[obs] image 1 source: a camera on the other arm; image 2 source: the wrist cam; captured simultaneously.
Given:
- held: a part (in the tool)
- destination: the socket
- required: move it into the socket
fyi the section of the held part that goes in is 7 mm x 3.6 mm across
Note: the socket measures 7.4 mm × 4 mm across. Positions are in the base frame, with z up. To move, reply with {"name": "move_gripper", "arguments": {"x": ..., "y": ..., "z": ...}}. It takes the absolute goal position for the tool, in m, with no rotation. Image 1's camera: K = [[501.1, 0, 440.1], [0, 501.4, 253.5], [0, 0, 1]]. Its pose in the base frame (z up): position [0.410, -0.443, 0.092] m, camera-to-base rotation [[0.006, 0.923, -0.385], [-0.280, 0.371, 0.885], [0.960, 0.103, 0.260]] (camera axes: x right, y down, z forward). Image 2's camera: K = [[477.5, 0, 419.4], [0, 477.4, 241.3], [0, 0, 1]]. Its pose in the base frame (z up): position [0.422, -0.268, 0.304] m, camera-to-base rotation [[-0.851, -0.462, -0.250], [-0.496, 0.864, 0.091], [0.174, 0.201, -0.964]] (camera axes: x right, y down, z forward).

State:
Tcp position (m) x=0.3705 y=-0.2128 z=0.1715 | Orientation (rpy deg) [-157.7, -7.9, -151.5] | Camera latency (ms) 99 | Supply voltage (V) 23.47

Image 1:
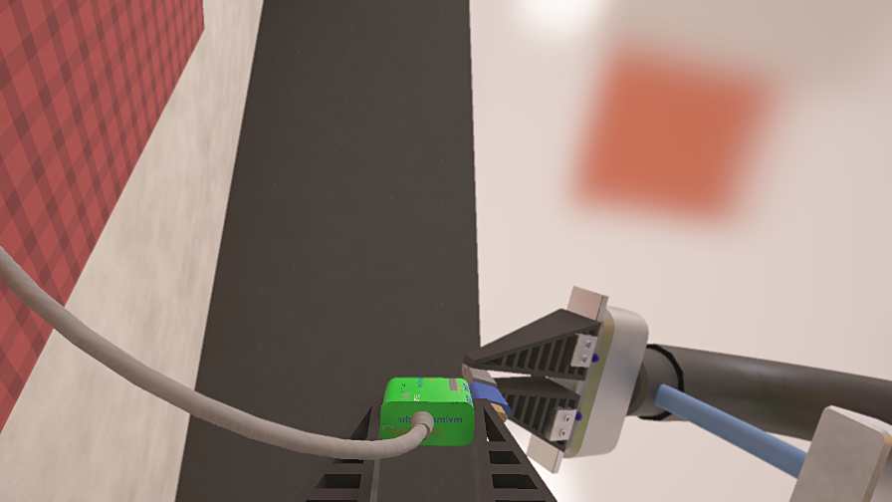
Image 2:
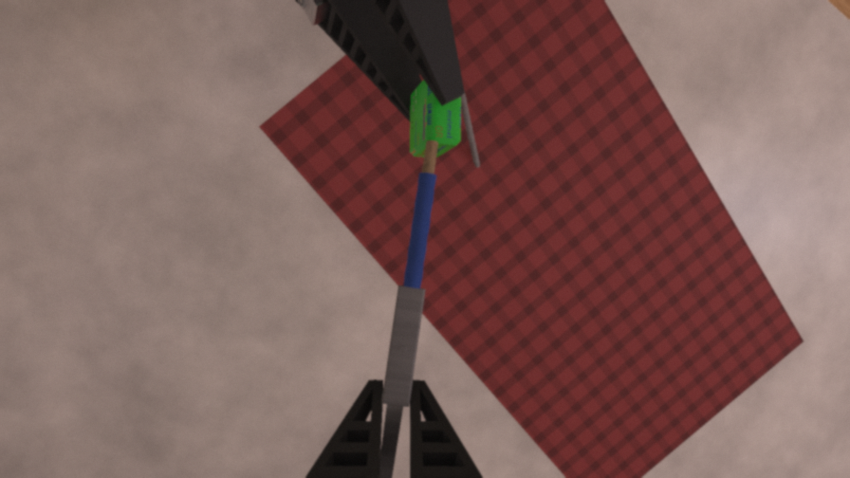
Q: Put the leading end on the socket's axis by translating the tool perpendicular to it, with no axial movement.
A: {"name": "move_gripper", "arguments": {"x": 0.3629, "y": -0.2101, "z": 0.1473}}
